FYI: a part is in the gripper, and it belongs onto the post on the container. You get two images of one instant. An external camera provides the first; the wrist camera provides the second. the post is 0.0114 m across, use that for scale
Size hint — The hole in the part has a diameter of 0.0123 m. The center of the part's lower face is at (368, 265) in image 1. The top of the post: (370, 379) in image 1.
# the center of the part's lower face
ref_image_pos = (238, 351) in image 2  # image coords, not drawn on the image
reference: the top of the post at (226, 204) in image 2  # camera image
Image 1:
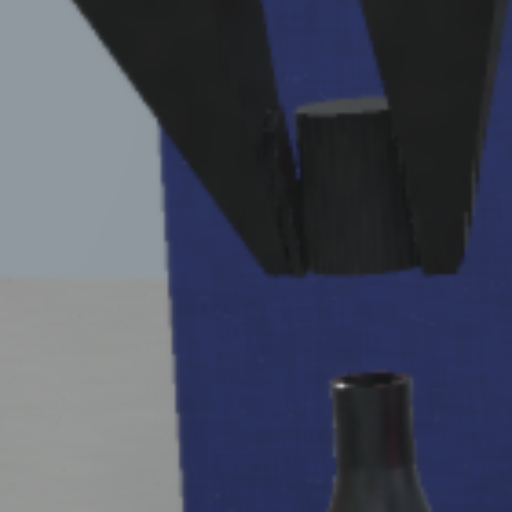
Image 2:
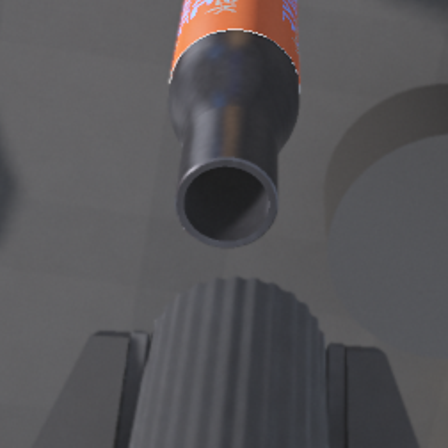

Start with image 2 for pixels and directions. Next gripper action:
Shift the part 2.1 mm left and 5.5 mm toward the camera. Then slide it straight on.
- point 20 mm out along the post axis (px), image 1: (362, 242)
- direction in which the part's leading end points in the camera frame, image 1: [0.10, 0.99, 0.09]
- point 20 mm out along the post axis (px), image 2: (217, 318)
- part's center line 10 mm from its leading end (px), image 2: (231, 424)
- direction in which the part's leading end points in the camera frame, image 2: [0.02, -0.32, 0.95]
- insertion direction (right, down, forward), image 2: [-0.01, -0.32, 0.95]
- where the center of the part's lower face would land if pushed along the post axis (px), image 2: (243, 248)
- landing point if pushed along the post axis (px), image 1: (375, 386)

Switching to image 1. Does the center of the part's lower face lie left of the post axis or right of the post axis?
right

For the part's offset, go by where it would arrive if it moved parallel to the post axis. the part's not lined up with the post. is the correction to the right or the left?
to the left
